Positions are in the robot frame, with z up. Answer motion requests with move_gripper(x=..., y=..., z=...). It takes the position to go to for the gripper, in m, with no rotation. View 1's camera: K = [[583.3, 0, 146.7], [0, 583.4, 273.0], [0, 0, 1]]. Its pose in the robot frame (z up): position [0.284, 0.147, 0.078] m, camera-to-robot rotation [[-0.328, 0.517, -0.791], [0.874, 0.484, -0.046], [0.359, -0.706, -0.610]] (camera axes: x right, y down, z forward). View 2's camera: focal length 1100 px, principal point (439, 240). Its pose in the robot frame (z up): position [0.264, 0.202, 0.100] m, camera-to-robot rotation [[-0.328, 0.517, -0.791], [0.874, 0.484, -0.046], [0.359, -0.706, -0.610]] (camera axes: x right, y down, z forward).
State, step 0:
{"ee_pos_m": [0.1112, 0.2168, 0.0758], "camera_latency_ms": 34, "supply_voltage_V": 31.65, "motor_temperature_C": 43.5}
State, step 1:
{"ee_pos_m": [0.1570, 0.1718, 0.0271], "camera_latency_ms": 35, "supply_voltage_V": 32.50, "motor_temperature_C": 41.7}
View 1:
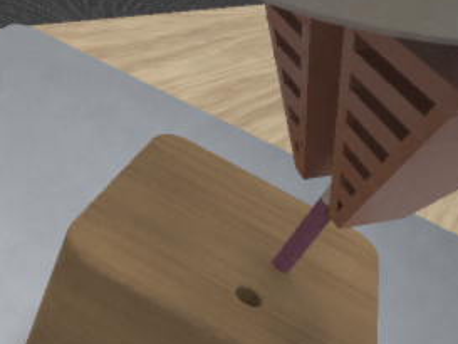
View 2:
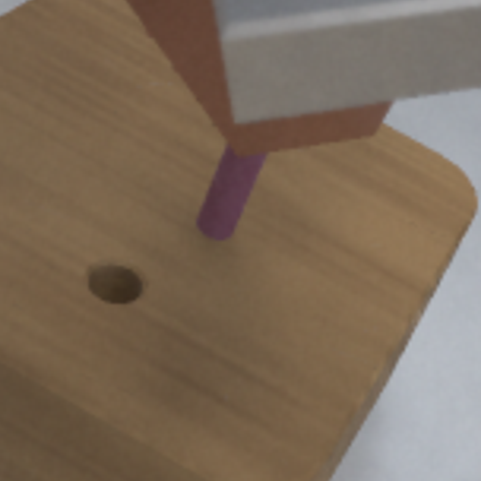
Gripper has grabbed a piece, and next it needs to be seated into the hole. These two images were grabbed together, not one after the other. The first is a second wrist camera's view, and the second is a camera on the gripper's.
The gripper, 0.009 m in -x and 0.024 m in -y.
move_gripper(x=0.1480, y=0.1478, z=0.0271)
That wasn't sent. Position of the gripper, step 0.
[0.1112, 0.2168, 0.0758]
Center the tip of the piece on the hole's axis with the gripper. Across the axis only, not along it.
move_gripper(x=0.1722, y=0.1671, z=0.0271)
